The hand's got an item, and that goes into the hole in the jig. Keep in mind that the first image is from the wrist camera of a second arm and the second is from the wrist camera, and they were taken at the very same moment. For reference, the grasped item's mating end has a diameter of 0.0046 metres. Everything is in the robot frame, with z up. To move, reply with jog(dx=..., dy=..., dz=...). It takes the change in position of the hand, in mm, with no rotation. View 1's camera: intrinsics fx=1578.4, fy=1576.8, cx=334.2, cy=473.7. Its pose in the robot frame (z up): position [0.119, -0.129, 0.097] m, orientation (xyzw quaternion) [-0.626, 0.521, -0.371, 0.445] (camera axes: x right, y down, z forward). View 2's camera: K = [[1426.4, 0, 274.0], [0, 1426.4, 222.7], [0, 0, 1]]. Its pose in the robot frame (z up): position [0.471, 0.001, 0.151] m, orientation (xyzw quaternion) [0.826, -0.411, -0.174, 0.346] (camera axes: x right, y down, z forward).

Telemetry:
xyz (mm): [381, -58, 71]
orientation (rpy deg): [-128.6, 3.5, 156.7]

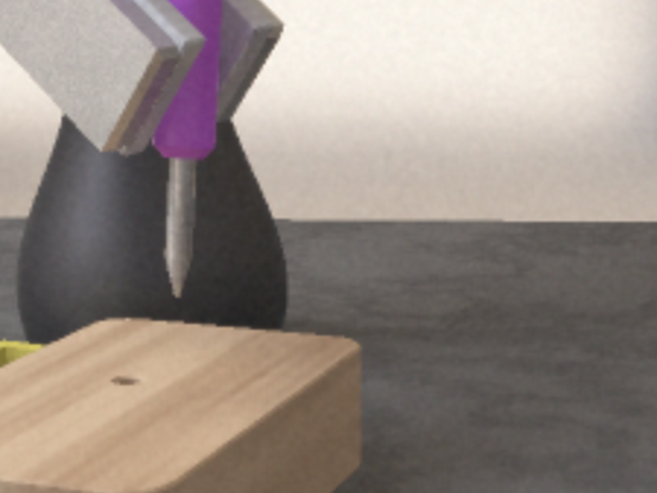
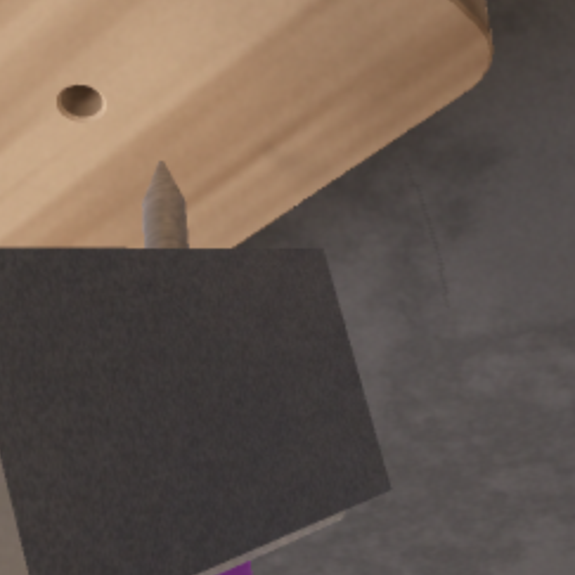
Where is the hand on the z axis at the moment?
71
